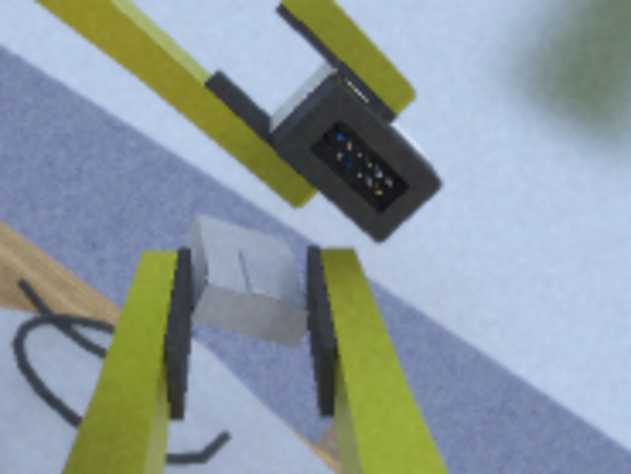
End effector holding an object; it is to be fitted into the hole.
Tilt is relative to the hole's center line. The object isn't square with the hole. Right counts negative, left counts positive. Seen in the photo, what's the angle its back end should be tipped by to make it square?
6.3°

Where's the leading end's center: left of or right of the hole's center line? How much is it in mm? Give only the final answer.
28.5 mm left

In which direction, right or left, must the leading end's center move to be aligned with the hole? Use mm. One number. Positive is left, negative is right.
-28.5

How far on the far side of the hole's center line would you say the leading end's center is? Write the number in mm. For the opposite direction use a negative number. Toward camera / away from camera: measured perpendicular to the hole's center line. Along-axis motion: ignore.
11.3

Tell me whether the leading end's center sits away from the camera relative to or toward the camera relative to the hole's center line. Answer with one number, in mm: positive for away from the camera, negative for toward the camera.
11.3

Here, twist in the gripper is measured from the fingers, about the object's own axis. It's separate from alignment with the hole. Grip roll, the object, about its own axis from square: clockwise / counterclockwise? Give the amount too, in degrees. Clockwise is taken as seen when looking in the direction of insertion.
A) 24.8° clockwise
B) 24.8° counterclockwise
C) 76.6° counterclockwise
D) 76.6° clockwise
A

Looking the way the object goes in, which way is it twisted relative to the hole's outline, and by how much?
Counterclockwise, 19.0°

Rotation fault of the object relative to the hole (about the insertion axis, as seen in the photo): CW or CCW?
CCW

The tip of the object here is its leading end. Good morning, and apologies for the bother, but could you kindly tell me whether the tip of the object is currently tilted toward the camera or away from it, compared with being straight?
Toward

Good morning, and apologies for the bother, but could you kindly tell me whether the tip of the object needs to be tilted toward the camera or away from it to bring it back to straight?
Away
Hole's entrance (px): (360, 167)
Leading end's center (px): (235, 242)
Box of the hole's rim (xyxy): [308, 118, 411, 215]
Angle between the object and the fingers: 10.7°
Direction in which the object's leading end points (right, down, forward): [-0.19, -0.58, 0.79]
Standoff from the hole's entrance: 2.1 mm
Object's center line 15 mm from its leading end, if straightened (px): (235, 275)
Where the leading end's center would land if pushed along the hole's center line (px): (235, 238)
